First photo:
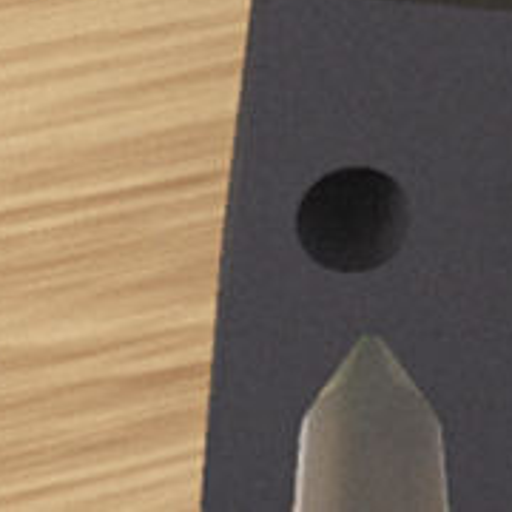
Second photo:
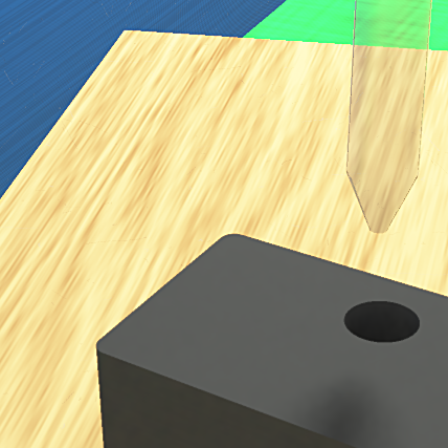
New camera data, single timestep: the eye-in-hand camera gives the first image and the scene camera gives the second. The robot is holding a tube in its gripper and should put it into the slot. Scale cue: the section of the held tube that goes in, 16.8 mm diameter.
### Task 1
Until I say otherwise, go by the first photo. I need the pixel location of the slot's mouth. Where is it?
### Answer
[354, 220]

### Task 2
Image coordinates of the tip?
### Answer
[370, 349]

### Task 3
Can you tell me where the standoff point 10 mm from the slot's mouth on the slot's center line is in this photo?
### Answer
[358, 260]

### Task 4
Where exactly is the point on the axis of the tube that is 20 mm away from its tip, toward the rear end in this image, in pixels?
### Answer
[371, 475]

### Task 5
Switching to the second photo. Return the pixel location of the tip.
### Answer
[378, 229]

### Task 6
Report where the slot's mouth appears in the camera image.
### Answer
[381, 321]

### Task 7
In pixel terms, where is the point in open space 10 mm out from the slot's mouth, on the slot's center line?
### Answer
[383, 287]

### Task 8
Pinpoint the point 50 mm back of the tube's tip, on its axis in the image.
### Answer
[391, 30]

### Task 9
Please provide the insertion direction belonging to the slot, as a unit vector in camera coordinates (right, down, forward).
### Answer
[0.08, 0.87, 0.49]

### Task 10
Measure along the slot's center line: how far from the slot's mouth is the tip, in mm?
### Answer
26.3 mm

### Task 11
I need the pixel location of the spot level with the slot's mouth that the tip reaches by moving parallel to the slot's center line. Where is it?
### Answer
[375, 320]

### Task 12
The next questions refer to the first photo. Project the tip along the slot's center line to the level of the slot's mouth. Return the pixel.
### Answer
[356, 229]

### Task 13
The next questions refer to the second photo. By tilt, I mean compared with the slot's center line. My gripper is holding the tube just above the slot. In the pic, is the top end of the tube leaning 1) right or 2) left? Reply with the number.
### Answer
1

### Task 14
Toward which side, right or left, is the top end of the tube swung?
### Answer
right

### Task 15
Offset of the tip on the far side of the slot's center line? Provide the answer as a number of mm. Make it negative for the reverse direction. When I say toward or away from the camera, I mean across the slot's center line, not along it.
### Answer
0.2

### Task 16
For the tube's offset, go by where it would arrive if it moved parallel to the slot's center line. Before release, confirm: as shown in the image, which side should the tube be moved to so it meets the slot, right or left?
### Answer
Right

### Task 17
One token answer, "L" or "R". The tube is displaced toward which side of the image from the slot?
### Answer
L

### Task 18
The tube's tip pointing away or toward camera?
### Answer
toward

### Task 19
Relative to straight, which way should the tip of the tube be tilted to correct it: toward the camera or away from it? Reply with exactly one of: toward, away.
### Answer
away
